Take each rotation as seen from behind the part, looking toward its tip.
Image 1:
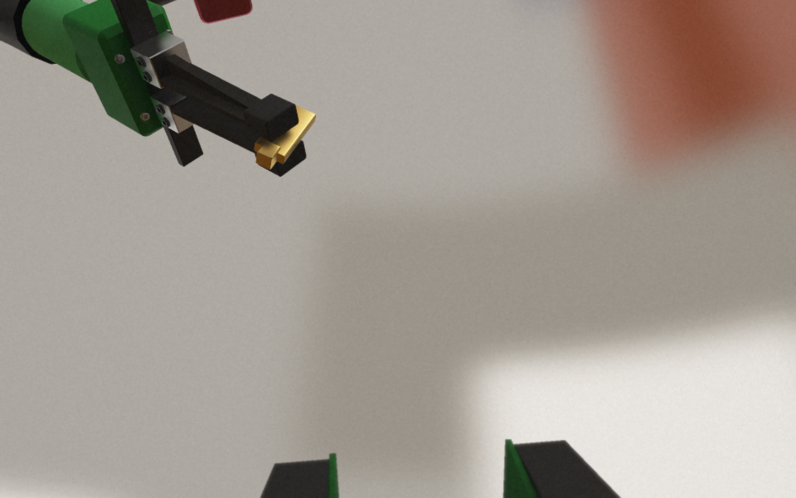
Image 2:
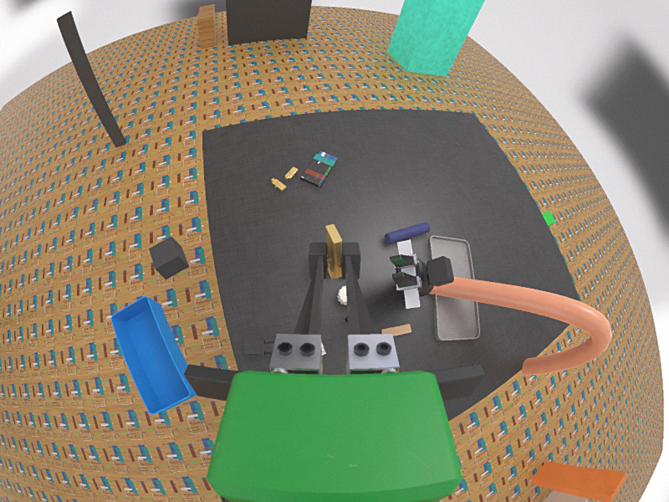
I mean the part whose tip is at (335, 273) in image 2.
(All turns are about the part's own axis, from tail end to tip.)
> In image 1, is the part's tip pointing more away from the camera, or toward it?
Toward
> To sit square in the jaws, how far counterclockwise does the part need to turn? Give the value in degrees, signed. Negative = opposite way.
-19.9
